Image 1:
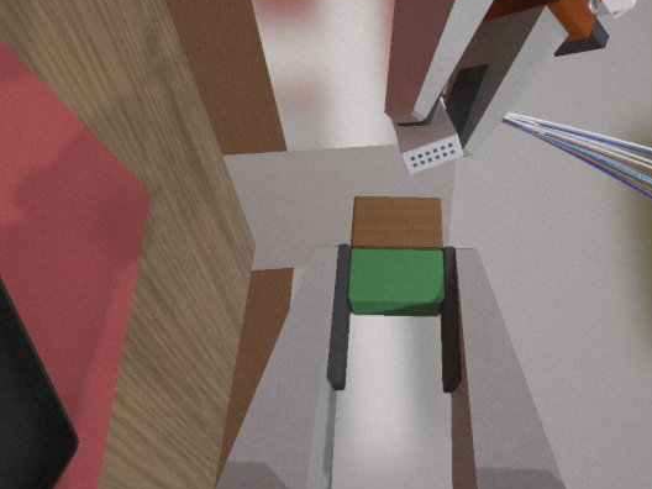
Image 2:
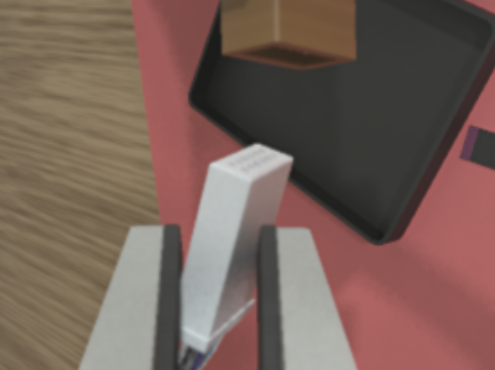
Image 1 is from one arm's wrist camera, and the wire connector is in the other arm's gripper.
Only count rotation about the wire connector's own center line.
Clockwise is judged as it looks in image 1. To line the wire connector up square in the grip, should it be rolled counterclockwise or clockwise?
counterclockwise
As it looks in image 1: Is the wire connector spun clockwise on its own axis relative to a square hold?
yes
